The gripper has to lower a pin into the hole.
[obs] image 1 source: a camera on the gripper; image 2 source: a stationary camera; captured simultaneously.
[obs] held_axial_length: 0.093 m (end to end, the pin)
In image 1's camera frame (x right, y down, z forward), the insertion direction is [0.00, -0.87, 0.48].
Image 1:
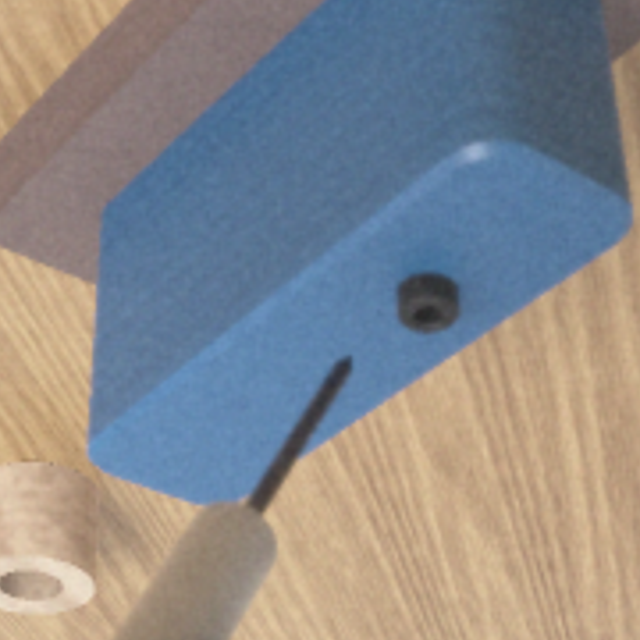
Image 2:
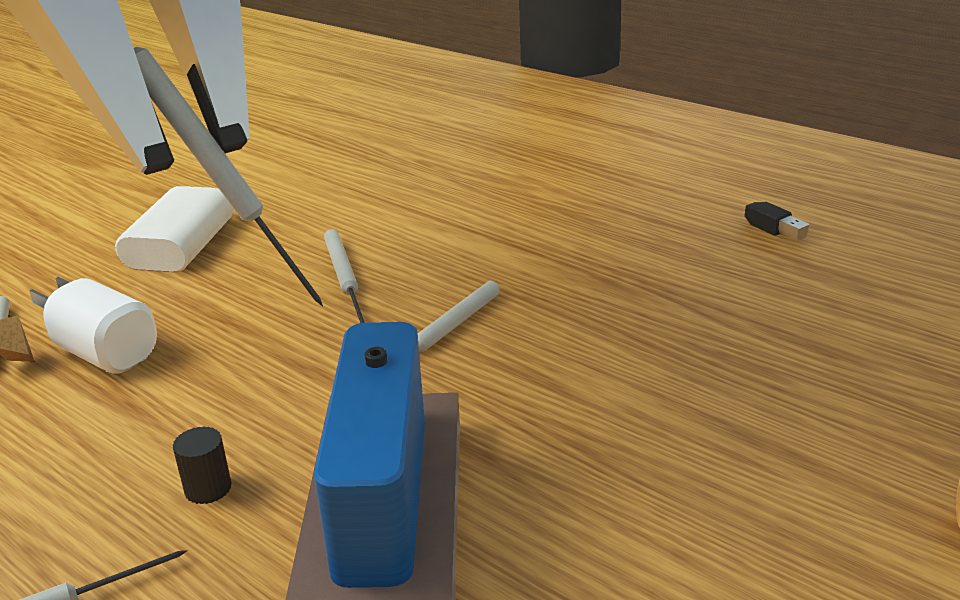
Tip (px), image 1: (350, 355)
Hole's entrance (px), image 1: (428, 317)
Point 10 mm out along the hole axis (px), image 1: (433, 394)
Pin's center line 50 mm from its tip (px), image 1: (174, 636)
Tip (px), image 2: (322, 306)
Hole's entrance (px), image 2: (375, 352)
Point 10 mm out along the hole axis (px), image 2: (372, 325)
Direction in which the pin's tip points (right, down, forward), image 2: [0.55, 0.79, 0.25]
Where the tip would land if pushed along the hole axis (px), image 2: (328, 344)
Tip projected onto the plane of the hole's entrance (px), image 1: (347, 242)
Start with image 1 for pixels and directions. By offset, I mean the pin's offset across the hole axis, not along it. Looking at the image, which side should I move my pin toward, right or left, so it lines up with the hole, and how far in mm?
Right, 8 mm
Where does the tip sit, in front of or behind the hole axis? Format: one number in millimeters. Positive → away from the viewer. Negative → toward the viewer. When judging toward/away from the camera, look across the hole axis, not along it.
-14
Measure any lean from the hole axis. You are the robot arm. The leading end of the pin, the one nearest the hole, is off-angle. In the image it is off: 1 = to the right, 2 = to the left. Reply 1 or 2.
1
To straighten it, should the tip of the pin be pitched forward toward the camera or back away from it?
The tip should be pitched forward toward the camera.
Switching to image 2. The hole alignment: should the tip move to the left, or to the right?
Right
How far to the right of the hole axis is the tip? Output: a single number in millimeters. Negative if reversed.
-14
